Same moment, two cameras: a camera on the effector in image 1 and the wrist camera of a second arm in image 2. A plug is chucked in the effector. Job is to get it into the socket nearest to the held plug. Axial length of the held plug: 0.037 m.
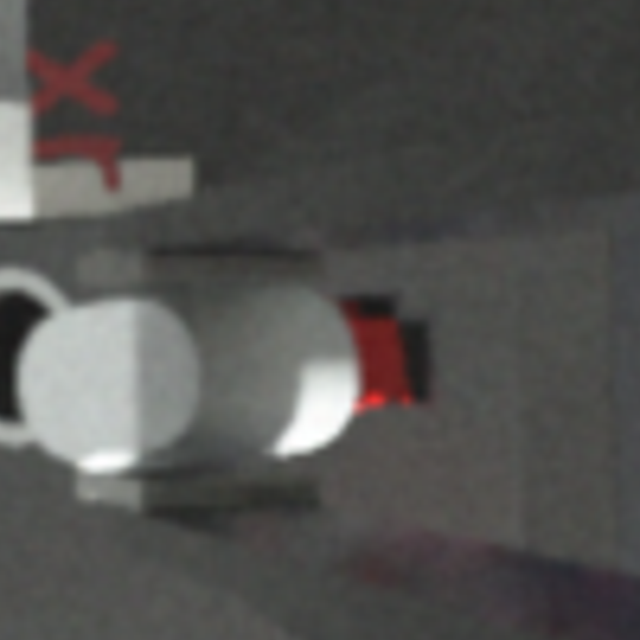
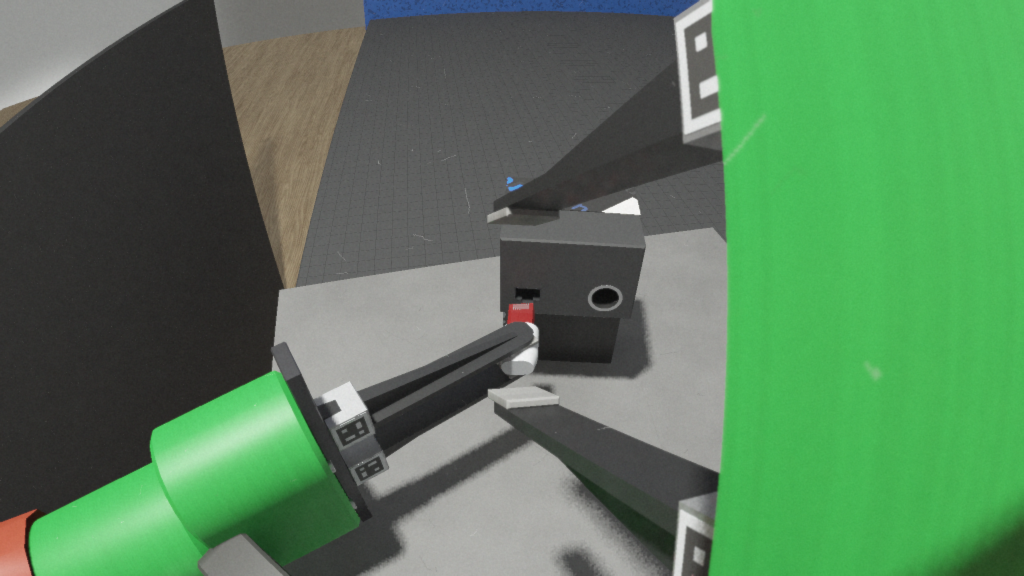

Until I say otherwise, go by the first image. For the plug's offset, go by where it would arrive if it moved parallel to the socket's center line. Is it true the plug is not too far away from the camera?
Yes

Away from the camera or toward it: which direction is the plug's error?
Toward the camera.

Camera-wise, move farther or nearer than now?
Farther

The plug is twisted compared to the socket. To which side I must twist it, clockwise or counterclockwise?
Clockwise

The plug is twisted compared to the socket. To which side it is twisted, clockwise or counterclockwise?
Counterclockwise

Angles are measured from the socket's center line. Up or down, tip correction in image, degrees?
Up 3°

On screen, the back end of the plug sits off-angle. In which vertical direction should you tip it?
Down

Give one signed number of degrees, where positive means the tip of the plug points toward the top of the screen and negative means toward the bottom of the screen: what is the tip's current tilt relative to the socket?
-3
